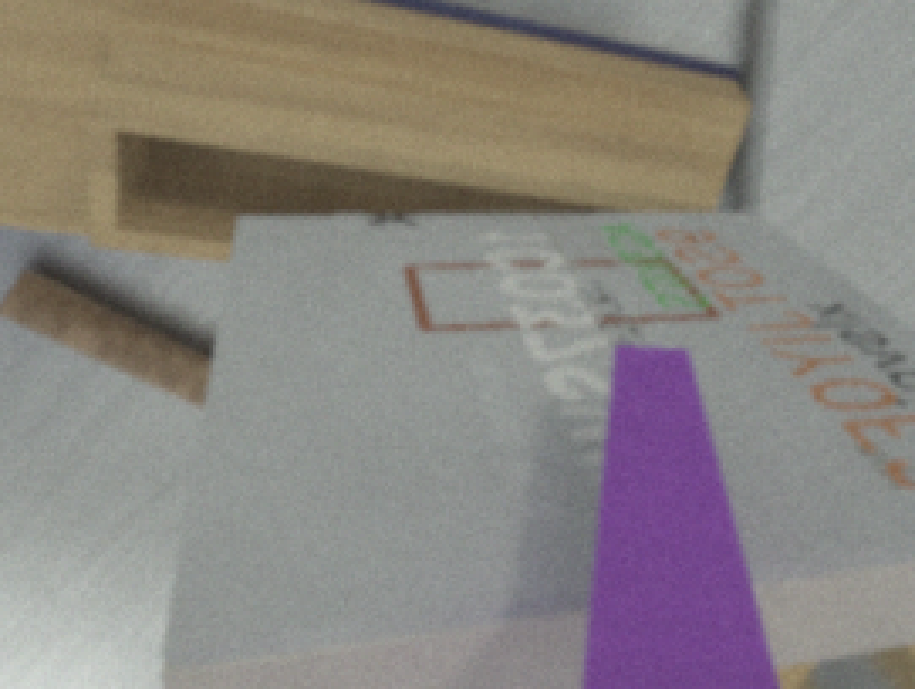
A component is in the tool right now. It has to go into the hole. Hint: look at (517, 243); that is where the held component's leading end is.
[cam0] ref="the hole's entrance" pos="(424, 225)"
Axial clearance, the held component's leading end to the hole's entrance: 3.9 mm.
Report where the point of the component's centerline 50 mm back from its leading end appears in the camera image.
(597, 381)
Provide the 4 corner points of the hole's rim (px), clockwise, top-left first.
(115, 129), (691, 220), (664, 299), (117, 229)
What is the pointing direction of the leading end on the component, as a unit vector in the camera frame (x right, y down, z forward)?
[-0.31, -0.43, 0.85]
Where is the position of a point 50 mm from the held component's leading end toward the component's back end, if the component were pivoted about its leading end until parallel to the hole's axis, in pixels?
(563, 443)
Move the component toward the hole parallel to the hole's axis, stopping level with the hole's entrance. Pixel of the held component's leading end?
(514, 231)
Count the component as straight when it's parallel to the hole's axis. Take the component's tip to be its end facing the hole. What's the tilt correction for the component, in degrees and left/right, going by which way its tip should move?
5.7° right
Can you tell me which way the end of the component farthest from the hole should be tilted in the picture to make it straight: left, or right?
Left
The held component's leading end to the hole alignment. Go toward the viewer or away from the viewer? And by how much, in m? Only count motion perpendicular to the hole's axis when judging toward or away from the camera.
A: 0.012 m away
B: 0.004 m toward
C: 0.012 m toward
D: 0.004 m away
B
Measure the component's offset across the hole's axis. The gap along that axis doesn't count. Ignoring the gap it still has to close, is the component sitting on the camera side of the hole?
No
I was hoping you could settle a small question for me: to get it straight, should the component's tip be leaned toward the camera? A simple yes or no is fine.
Yes
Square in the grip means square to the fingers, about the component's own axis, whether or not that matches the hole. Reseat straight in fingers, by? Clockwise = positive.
-2.9°
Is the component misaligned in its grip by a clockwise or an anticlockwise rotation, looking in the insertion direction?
Clockwise
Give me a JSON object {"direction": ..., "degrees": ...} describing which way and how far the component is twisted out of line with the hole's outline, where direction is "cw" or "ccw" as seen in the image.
{"direction": "ccw", "degrees": 8.2}
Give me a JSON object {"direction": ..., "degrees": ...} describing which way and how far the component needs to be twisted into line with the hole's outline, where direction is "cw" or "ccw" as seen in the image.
{"direction": "cw", "degrees": 8.2}
